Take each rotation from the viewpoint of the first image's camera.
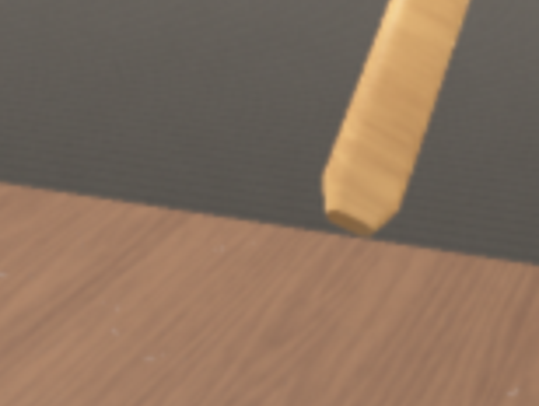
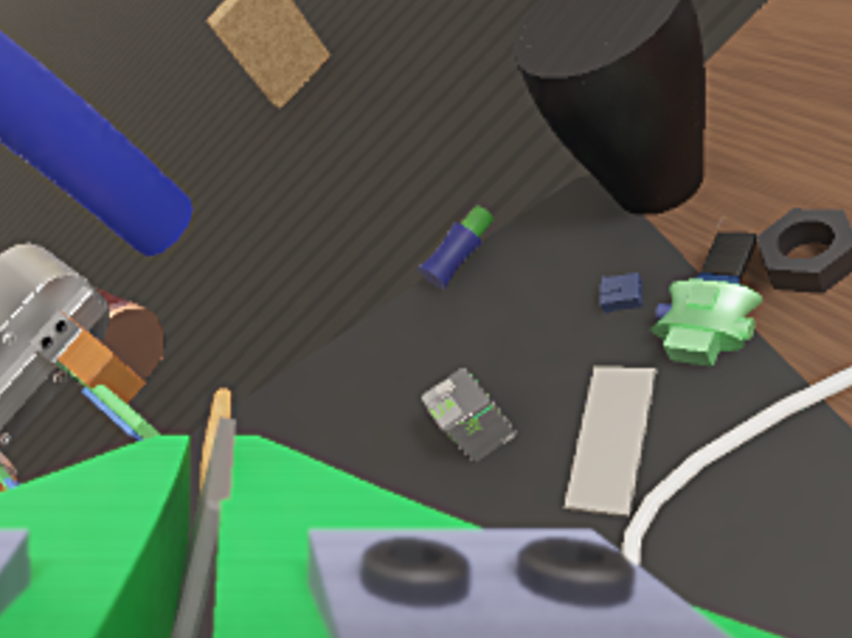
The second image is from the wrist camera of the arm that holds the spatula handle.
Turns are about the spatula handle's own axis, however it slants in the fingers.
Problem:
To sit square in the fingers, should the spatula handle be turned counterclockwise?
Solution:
no

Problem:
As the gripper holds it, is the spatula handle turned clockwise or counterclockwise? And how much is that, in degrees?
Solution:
counterclockwise, 14°
